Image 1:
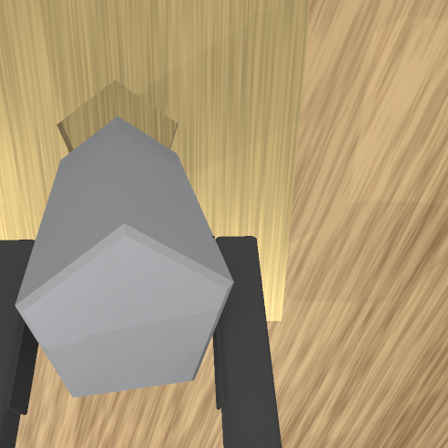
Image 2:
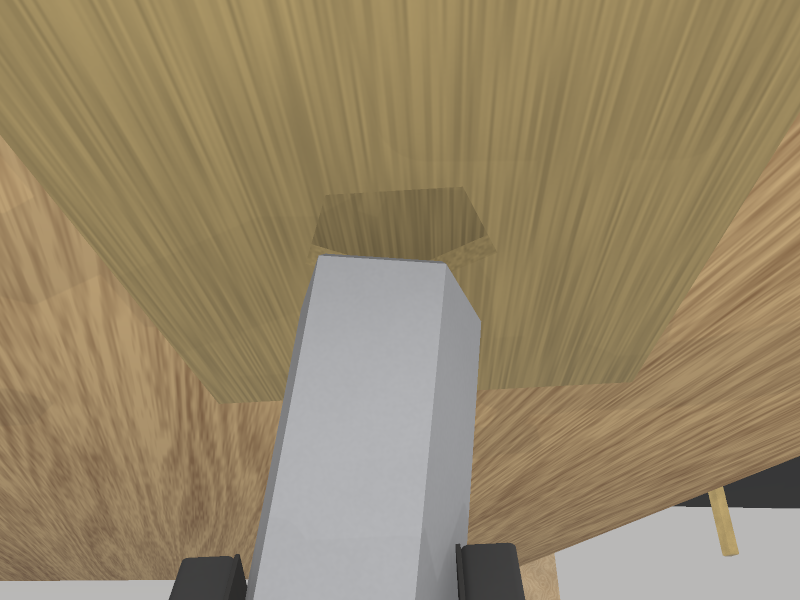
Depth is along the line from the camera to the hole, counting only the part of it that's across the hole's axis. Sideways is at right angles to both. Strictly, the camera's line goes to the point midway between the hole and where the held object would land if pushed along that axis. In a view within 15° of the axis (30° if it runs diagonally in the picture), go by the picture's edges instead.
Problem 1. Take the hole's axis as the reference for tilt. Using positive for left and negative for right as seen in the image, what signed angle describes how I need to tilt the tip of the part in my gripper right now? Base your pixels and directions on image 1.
-7.7°

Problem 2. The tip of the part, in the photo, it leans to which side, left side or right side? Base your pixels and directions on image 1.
left

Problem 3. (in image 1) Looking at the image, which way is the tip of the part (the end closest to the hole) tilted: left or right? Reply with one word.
left

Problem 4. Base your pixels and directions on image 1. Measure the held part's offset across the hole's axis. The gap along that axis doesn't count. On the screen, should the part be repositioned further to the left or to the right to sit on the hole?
It should be repositioned further to the left.

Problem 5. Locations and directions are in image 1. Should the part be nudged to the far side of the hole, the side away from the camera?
No

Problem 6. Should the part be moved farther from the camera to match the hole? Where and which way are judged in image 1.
No
